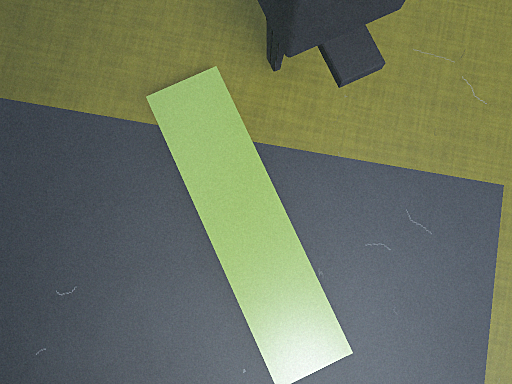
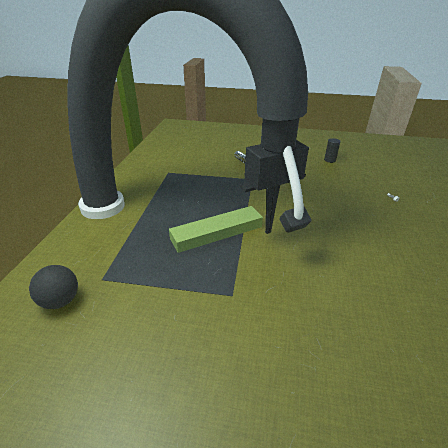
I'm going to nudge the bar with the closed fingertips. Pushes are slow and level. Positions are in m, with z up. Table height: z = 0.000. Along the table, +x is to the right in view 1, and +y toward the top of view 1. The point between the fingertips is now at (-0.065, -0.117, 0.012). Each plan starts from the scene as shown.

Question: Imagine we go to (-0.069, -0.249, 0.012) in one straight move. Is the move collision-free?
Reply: No.

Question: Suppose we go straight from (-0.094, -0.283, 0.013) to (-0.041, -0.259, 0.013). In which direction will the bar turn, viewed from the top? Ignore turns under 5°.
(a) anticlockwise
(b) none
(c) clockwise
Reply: a

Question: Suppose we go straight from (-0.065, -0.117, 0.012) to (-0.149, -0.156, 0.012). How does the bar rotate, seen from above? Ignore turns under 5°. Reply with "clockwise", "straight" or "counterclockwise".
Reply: counterclockwise

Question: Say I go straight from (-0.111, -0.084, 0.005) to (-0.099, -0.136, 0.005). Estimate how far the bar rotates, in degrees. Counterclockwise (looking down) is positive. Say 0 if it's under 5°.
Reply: 0

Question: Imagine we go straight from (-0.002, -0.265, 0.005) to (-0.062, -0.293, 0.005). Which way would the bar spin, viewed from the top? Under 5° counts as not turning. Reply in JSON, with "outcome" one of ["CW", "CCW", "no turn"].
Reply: {"outcome": "CW"}

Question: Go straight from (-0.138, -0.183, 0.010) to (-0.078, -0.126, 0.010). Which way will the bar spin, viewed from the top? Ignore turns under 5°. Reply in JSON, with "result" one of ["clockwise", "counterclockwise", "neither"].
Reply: {"result": "clockwise"}
